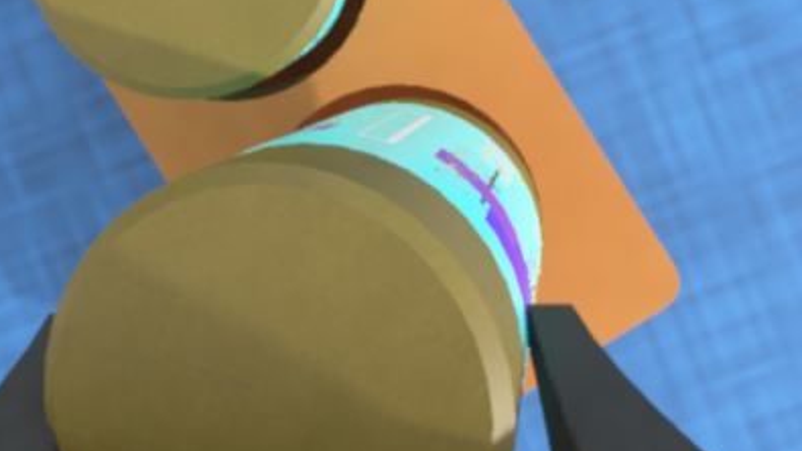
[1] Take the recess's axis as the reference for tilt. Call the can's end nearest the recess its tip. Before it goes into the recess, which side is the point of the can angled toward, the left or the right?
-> It's angled toward the right.

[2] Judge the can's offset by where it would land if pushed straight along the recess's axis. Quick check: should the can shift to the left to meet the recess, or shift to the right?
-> It should shift to the left.

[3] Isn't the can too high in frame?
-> Yes
